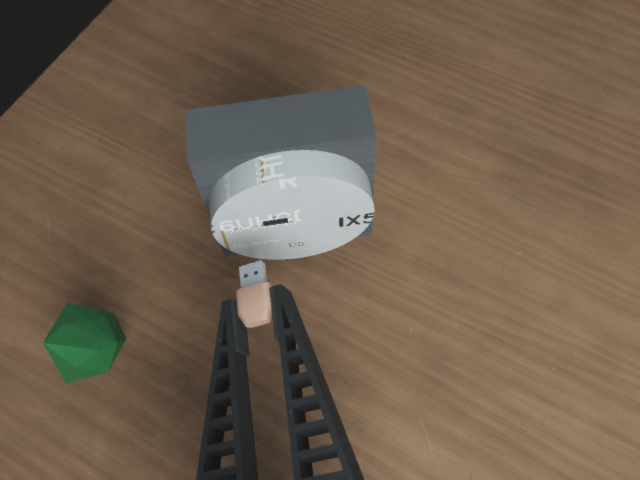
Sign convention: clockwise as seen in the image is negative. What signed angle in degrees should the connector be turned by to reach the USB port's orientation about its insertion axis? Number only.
-19
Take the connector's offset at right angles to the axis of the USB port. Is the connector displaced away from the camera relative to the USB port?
No
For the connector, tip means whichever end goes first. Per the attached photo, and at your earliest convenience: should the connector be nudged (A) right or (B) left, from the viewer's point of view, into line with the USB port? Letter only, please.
A
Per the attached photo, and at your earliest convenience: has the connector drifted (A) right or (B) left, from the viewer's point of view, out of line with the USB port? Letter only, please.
B
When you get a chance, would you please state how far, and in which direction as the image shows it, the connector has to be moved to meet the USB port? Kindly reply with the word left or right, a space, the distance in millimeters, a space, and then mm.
right 13.9 mm
